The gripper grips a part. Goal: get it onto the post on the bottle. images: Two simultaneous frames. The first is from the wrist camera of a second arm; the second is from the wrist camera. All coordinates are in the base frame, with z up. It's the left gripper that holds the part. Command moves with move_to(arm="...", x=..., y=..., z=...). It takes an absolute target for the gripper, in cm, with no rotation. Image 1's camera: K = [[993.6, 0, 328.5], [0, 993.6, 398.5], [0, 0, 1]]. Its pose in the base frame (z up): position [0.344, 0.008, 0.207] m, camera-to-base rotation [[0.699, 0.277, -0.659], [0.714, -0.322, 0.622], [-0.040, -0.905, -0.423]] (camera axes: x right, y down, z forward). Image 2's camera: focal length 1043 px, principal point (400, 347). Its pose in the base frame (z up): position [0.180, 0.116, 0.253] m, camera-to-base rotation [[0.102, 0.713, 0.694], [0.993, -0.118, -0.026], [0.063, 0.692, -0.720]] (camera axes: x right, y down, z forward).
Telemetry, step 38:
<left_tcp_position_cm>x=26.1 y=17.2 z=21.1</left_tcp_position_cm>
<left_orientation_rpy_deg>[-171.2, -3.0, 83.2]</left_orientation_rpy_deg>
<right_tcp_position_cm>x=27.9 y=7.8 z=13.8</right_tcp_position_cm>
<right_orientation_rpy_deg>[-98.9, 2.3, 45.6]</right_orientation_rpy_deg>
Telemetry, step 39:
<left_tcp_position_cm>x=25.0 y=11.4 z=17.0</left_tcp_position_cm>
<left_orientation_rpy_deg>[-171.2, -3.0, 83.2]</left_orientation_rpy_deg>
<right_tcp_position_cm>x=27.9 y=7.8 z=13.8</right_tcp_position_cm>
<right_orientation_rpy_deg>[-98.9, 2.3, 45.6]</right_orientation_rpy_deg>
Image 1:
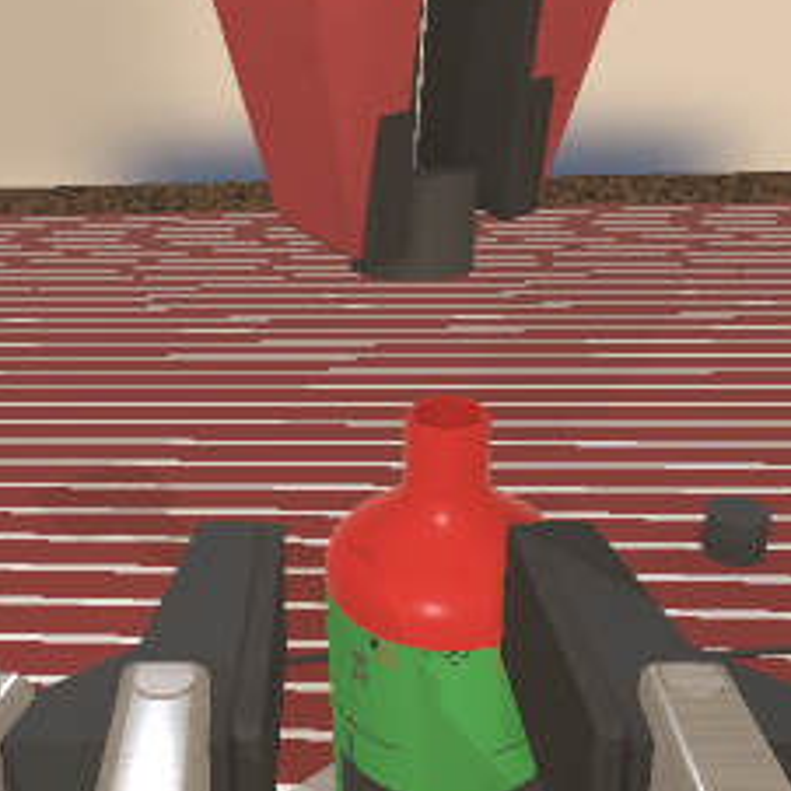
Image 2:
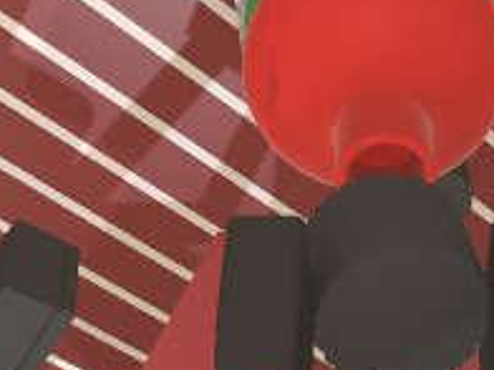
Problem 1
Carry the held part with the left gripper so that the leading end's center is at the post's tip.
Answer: move_to(arm="left", x=25.6, y=11.5, z=14.8)

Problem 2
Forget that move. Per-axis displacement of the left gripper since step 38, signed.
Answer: x=-1.1 y=-5.8 z=-4.1

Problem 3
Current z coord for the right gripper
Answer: 13.8

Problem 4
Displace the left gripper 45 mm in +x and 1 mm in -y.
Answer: move_to(arm="left", x=29.5, y=11.3, z=17.0)
